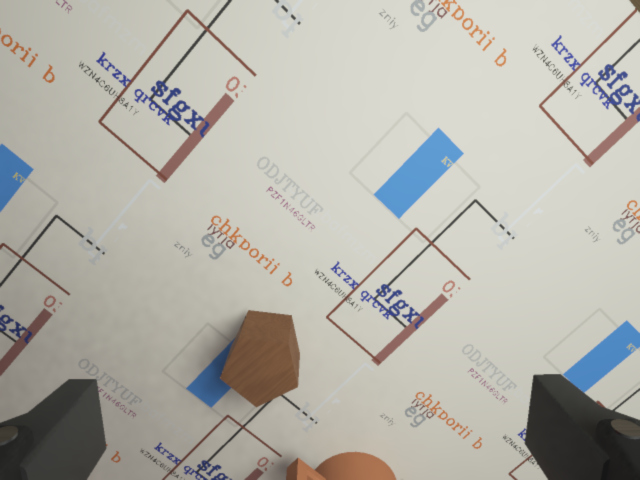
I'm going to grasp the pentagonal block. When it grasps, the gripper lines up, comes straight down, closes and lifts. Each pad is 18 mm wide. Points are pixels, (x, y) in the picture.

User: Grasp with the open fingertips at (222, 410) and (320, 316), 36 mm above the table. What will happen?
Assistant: It's held firmly, and lifts cleanly.
